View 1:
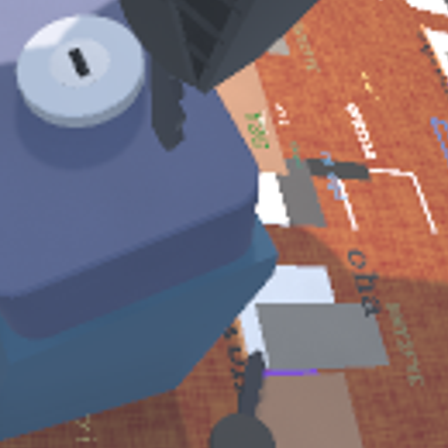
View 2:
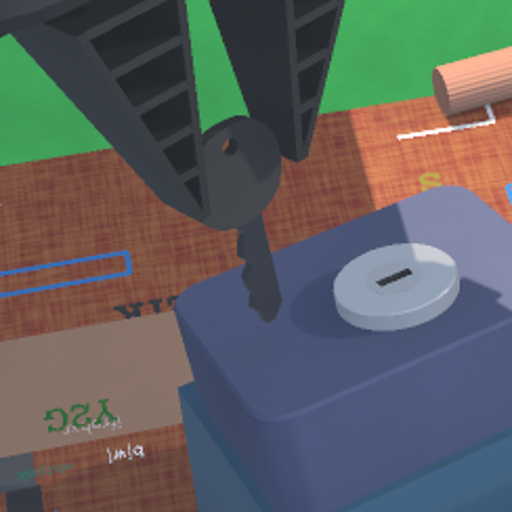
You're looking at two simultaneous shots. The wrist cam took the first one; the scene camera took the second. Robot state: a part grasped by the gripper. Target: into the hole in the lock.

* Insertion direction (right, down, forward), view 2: [0.16, 0.84, 0.52]
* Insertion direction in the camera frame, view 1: [0.03, 0.42, 0.91]
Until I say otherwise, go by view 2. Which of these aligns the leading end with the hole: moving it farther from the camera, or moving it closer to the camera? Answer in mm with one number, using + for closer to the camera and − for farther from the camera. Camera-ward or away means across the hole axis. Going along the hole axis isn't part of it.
-17.6
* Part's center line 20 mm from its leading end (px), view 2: (250, 244)
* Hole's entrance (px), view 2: (394, 277)
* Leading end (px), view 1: (169, 145)
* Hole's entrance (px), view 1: (79, 62)
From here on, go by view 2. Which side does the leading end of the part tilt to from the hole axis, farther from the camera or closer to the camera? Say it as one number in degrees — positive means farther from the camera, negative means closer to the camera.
2
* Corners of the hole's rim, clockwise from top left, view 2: (375, 281), (408, 268), (413, 273), (380, 287)
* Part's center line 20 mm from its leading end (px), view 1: (168, 84)
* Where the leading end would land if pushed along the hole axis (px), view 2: (276, 349)
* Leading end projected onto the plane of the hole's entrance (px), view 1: (170, 166)
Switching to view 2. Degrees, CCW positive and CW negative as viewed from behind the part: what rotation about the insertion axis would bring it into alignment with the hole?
-17°
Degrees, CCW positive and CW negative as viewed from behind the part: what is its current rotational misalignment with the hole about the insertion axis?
17°
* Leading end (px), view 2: (268, 319)
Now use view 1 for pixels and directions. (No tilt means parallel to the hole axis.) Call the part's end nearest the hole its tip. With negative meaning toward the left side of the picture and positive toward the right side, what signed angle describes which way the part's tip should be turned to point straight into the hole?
+2°
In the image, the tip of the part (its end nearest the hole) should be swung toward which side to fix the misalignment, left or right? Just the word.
right
